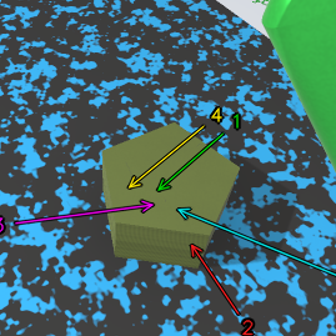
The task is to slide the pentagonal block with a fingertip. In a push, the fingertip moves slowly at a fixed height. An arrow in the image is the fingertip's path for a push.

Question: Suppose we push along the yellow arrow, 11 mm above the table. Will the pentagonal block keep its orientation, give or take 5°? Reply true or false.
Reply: false
